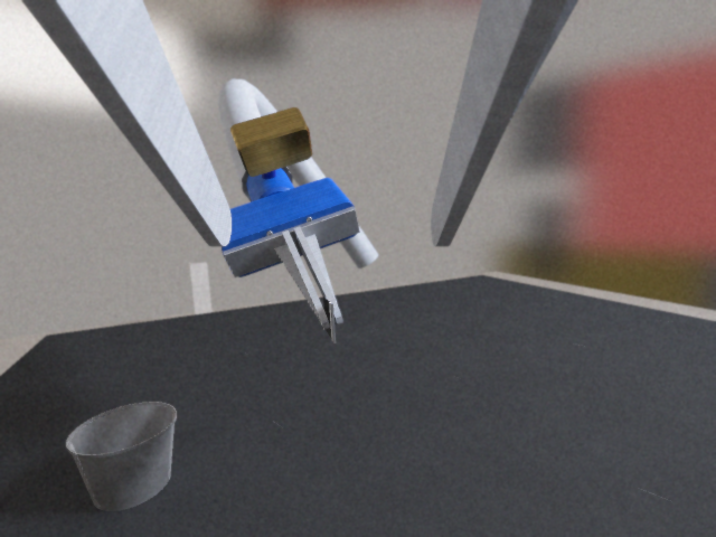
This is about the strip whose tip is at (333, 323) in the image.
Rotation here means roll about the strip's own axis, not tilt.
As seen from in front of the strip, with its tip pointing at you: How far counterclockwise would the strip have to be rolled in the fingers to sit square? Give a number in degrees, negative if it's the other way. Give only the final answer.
16
